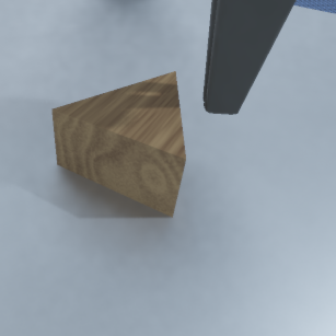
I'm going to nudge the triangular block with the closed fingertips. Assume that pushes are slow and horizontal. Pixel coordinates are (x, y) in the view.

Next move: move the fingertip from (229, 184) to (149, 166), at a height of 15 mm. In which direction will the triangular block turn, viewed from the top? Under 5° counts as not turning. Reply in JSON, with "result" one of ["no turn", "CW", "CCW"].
{"result": "CW"}
